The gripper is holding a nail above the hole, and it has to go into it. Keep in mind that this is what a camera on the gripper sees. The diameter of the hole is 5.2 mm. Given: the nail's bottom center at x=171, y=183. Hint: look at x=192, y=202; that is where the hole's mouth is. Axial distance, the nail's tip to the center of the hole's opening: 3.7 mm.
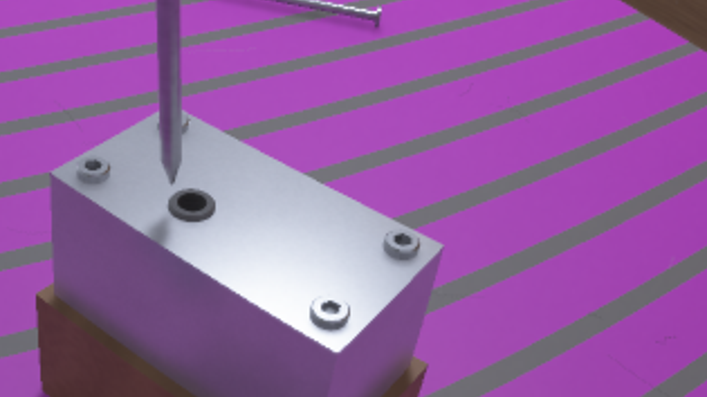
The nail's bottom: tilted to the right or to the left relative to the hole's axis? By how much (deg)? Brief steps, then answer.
Bottom at x=171, y=183
30 mm back along its center line: x=168, y=32
If it were straight, that would be at x=180, y=31
The difference has a component of 11.4 px to the left
At about 6.51 px/mm, that's 11.4 / 6.51 = 1.8 mm
Its upper end leans asin(1.8 / 30) = 3° that way, so its bottom points to the right
Final answer: right, 3°
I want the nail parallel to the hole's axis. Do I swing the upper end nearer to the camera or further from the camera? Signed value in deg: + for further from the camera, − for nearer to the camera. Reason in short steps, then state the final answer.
Bottom at x=171, y=183
30 mm back along its center line: x=168, y=32
If it were straight, that would be at x=180, y=31
The difference has a component of 1.8 px nearer to the camera
At about 3.2 px/mm, that's 1.8 / 3.2 = 0.6 mm
Its upper end leans asin(0.6 / 30) = 1° that way, so its bottom points further from the camera
Final answer: 1
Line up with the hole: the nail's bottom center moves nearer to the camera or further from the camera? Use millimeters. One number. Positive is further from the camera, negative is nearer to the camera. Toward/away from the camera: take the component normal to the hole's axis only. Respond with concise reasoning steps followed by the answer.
Bottom at x=171, y=183, hole at x=192, y=202
Gap along the axis ≈ 3.7 mm
Pushed straight in, it lands at x=170, y=200
Its miss has a component of 0.1 px further from the camera
Scale that way ≈ 3.66 px/mm
Offset = 0.1 / 3.66 = 0.0 mm
Final answer: 0.0
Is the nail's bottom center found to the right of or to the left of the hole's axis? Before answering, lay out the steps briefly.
Bottom at x=171, y=183, hole at x=192, y=202
Gap along the axis ≈ 3.7 mm
Pushed straight in, it lands at x=170, y=200
Its miss has a component of 21.2 px to the left
Scale that way ≈ 5.84 px/mm
Offset = 21.2 / 5.84 = 3.6 mm
Final answer: left
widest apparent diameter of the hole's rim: 30 px
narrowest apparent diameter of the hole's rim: 19 px
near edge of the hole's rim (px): x=191, y=211
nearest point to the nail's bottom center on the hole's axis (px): x=193, y=185
